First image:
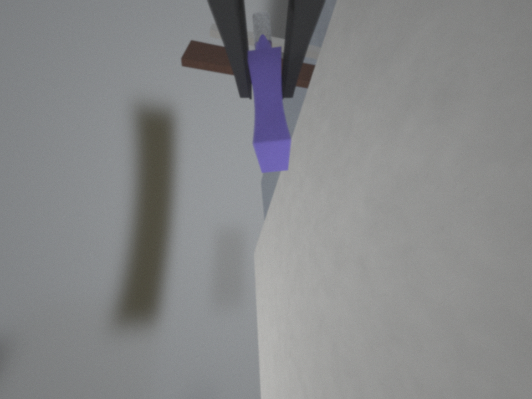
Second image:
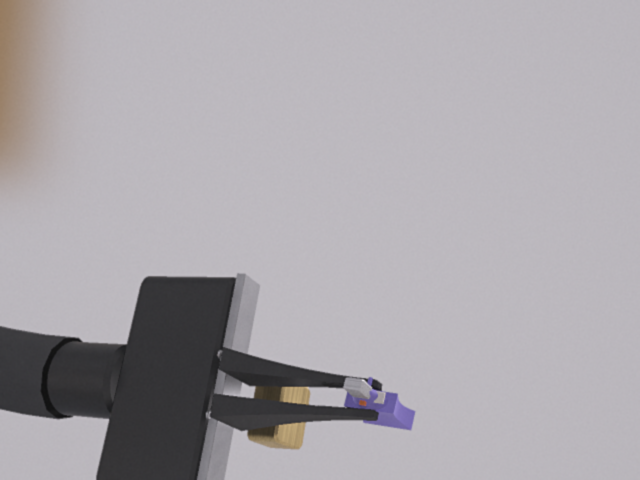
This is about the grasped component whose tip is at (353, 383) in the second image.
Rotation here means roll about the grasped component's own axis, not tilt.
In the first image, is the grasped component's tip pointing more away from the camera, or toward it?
away

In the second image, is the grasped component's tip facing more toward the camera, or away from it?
toward
